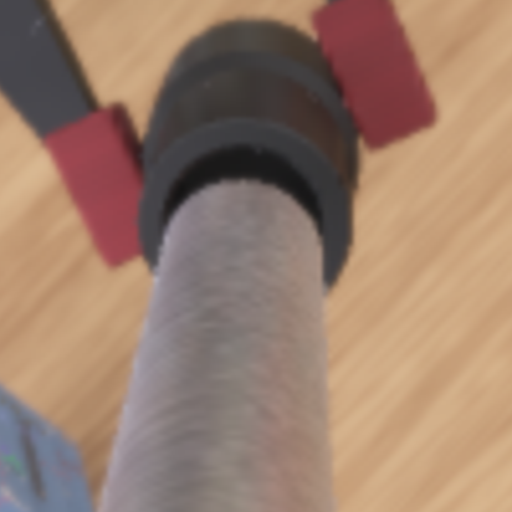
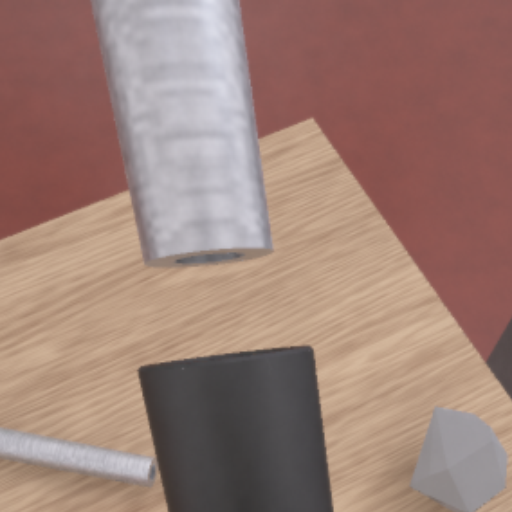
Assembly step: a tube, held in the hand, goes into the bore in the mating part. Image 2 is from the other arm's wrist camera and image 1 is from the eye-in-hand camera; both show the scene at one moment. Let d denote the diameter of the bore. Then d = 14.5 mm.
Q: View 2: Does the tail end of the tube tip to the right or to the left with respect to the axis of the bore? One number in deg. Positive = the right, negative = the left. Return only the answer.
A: 0
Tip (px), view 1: (242, 259)
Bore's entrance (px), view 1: (245, 228)
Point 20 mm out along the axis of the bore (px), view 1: (239, 293)
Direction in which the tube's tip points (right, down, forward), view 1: [-0.06, -0.45, 0.89]
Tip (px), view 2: (209, 258)
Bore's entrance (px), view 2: (226, 355)
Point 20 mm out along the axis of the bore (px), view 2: (192, 157)
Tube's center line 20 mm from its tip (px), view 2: (172, 37)
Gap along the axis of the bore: 10.3 mm
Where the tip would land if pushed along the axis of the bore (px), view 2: (226, 355)
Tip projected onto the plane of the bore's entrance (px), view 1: (245, 228)
